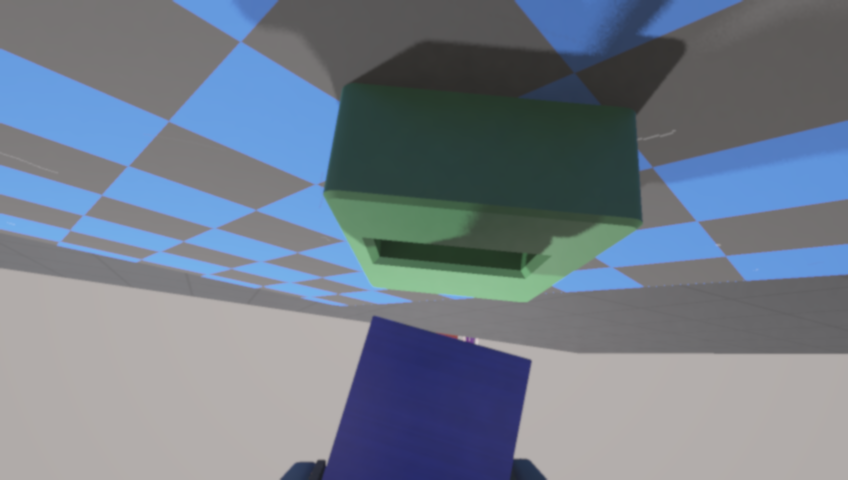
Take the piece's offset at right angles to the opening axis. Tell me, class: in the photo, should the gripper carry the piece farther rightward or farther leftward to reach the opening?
It should carry it farther leftward.
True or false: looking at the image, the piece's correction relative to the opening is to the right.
False
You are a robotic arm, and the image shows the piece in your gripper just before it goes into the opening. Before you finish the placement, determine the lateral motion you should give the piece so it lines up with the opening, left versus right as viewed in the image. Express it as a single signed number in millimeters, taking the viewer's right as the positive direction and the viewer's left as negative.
-0.7 mm
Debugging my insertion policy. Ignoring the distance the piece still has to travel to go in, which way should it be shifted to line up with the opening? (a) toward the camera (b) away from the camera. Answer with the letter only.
a
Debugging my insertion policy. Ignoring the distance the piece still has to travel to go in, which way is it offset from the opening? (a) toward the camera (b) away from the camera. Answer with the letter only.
b
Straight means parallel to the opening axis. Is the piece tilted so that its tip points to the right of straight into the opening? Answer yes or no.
yes
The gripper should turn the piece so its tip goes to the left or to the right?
So the tip goes to the left.
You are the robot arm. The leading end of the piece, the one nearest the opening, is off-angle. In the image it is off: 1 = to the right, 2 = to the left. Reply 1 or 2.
1
